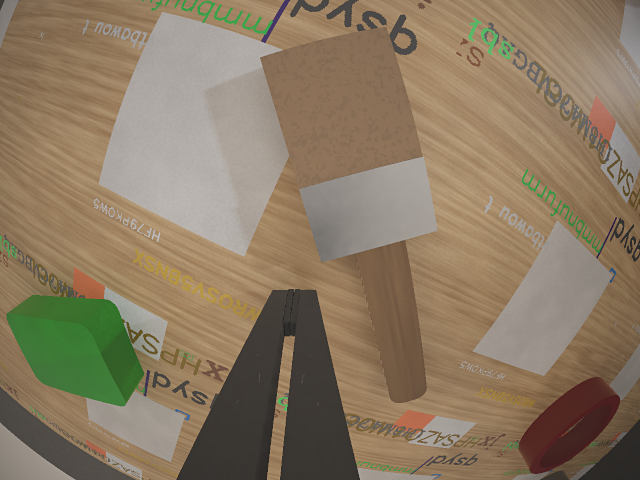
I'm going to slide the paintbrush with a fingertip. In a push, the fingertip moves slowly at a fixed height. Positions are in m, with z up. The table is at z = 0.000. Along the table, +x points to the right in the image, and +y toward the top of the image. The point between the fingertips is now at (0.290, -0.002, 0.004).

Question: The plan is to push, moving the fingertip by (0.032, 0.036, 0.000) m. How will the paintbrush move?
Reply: It slides along with almost no turn.
